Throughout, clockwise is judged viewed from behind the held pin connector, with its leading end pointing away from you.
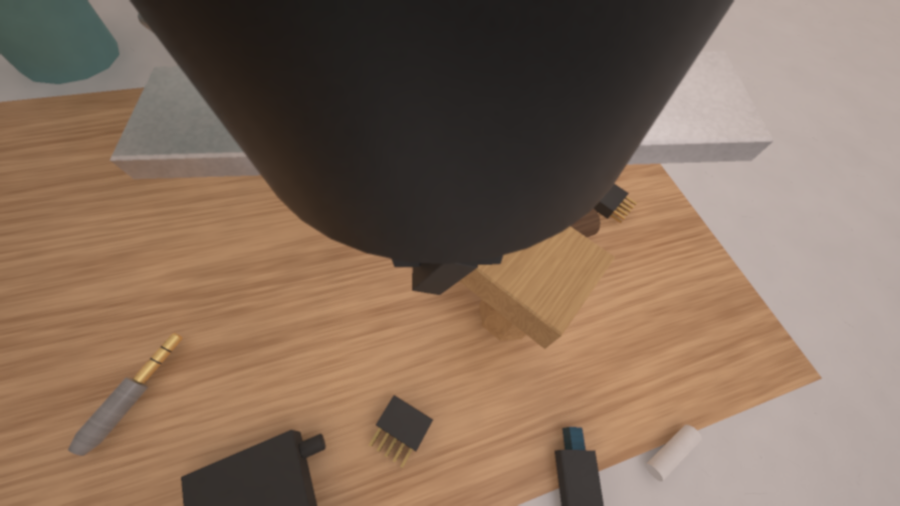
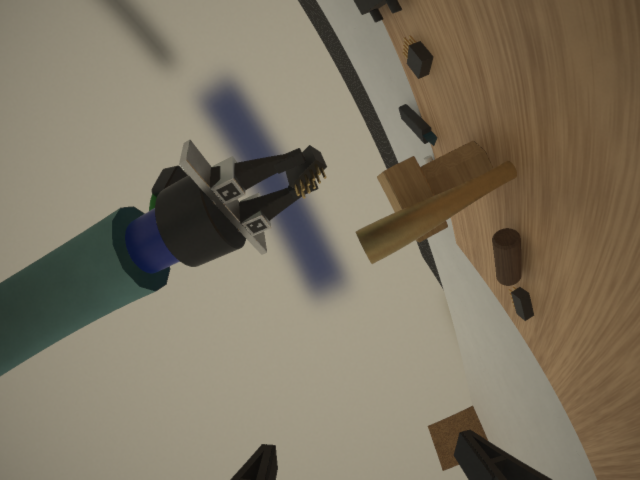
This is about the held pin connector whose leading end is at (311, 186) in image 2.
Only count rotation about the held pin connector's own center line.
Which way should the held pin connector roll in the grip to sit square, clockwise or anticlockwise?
Anticlockwise
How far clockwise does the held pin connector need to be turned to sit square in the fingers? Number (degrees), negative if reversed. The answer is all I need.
-27.8
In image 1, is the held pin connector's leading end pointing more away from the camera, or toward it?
Away
